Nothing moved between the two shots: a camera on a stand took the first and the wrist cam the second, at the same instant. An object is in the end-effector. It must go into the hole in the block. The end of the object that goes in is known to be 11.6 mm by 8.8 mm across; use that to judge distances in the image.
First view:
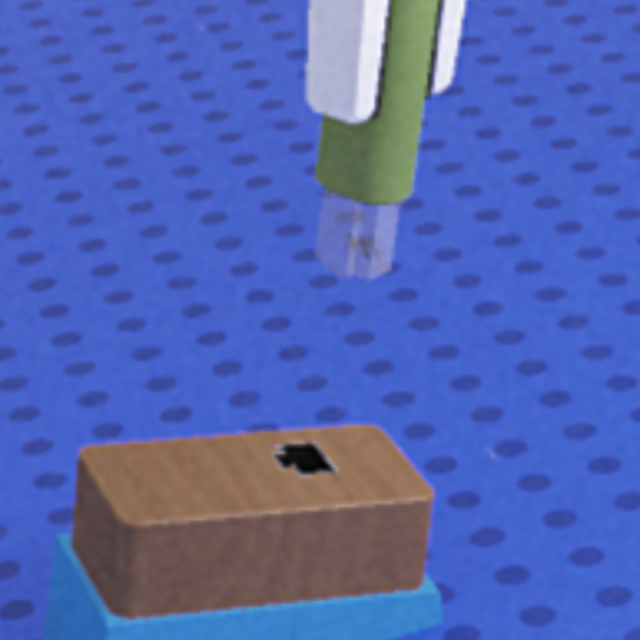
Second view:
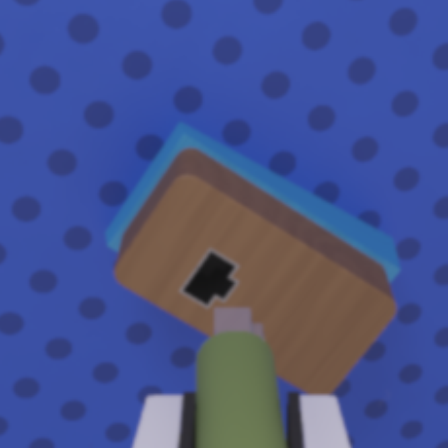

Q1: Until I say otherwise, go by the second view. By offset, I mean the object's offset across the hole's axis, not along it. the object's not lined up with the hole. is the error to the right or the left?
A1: to the right

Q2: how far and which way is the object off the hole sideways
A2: 4.9 mm right

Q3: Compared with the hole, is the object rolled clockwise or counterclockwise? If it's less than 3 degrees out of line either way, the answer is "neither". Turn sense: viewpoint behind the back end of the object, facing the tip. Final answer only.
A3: Counterclockwise

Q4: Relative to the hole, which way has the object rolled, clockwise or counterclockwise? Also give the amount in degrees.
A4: 34 degrees counterclockwise

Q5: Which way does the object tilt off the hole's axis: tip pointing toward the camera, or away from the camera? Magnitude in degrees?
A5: 3 degrees away

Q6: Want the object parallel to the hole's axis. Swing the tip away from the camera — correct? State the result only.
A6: No

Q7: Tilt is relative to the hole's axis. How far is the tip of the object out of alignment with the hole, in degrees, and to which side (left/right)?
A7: 2 degrees, left

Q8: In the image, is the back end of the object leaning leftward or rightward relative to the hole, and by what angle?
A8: Rightward, 2°

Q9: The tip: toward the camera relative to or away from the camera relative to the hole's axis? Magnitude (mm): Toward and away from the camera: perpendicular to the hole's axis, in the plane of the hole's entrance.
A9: 8.7 mm toward

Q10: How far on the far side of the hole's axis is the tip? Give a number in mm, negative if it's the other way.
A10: -8.7
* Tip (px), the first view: [352, 265]
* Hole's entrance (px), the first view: [307, 458]
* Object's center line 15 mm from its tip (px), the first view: [362, 186]
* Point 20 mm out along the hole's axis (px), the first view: [317, 358]
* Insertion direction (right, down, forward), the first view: [-0.12, 0.93, 0.35]
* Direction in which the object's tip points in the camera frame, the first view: [-0.14, 0.91, 0.39]
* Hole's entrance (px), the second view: [209, 278]
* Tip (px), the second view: [232, 335]
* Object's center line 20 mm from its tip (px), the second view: [236, 388]
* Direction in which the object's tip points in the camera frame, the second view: [-0.04, -0.35, 0.94]
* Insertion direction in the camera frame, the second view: [-0.01, -0.39, 0.92]
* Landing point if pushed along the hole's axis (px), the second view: [232, 243]
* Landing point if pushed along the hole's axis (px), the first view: [328, 483]

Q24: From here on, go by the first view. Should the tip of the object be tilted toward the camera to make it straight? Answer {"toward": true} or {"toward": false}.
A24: {"toward": true}

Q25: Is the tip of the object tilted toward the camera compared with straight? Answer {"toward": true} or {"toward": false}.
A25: {"toward": false}

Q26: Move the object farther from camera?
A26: Yes

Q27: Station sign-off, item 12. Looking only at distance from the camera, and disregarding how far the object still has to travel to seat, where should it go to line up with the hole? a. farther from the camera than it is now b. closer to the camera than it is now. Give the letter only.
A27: a

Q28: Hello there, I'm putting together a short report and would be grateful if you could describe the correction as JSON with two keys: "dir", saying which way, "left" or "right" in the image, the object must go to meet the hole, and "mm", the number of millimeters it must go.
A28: {"dir": "left", "mm": 4.3}
